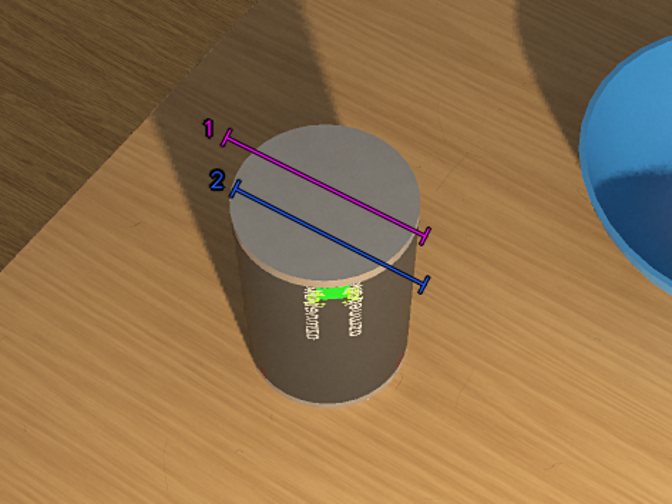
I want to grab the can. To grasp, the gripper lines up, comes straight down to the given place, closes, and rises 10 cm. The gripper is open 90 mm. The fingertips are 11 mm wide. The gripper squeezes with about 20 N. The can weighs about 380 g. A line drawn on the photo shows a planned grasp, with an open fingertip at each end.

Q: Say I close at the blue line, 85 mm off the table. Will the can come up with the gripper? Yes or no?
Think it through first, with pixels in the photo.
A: Open fingertips: [235, 188] and [424, 284]
Way in: clear.
The fingers overlap it by 25 mm from their tips.
Width at the pads: 73 mm
Once gripped, the pads press on it head-on.
Weight: about 380 g
Center of mass: [326, 274], 3 mm horizontally from the middle of where it's gripped
The pads can hold that.
Answer: Yes
